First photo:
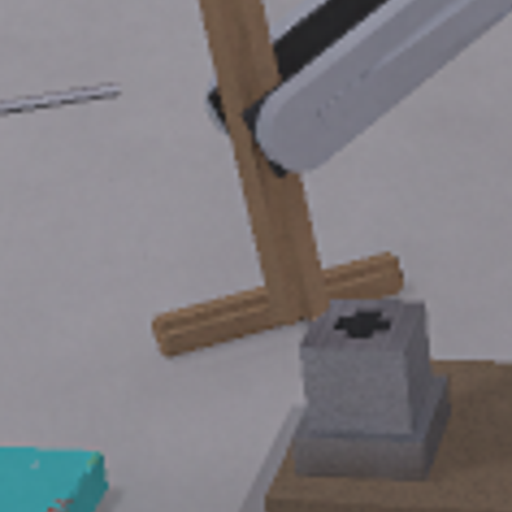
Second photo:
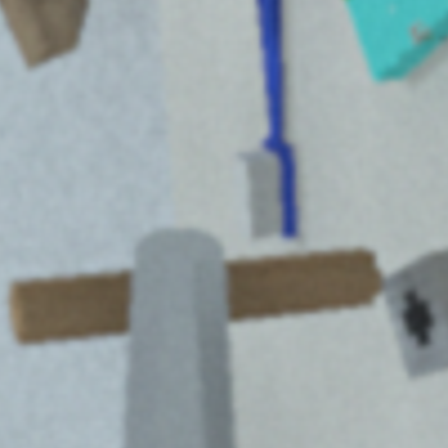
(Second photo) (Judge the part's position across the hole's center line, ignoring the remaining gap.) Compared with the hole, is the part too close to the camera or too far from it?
Too far
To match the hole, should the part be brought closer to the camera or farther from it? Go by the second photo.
Closer
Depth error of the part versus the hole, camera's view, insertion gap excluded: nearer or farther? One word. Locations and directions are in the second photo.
farther
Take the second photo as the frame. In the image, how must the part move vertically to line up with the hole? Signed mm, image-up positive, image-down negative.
-7 mm
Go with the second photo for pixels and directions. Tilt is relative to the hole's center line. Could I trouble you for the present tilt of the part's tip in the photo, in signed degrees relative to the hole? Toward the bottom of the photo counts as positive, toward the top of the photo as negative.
+6°
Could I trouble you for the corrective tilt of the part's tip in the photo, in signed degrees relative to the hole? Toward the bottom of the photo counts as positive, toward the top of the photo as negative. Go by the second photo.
-6°
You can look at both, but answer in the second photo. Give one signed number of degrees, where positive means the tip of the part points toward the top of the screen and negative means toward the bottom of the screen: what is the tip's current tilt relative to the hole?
-6
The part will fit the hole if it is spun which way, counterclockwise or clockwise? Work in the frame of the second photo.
counterclockwise
